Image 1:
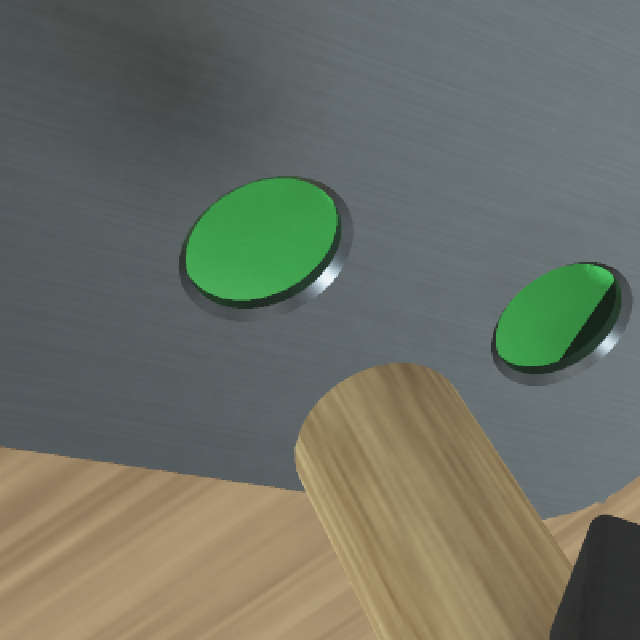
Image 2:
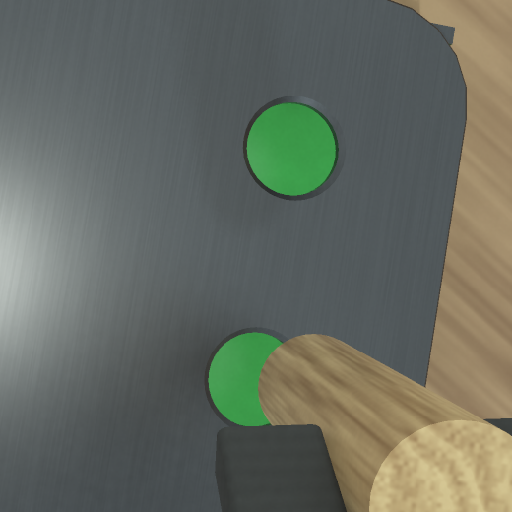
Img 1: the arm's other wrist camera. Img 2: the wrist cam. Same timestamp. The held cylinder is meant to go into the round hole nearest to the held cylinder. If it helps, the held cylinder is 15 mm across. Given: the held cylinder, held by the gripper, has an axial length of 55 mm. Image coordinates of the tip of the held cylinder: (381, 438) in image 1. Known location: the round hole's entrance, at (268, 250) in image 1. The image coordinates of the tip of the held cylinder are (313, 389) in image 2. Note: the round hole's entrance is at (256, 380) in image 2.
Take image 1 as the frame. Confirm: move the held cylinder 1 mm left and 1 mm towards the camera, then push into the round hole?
Not yet. Tilt the held cylinder's rear end 8 degrees away from the camera, pivoting on its tip. Then make that move, and slide it straight in.
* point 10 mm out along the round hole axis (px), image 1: (301, 314)
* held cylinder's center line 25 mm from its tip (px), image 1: (492, 633)
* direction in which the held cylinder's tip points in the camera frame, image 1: [-0.43, -0.44, 0.79]
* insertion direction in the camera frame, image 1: [-0.44, -0.55, 0.71]
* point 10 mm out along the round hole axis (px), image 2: (275, 387)
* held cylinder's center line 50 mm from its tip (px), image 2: (441, 493)
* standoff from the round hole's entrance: 27 mm
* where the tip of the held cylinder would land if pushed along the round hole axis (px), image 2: (257, 370)
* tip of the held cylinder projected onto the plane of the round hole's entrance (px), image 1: (283, 253)
